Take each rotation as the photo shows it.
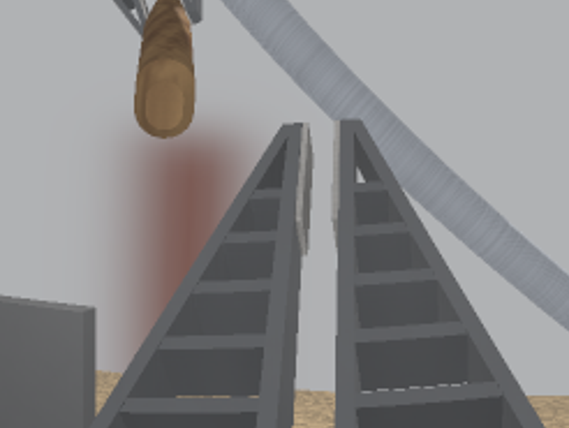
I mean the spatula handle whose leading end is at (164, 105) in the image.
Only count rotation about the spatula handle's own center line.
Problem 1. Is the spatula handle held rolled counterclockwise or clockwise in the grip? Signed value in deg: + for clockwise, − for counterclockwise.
28
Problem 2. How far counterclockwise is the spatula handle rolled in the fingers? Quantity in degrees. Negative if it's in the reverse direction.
-28
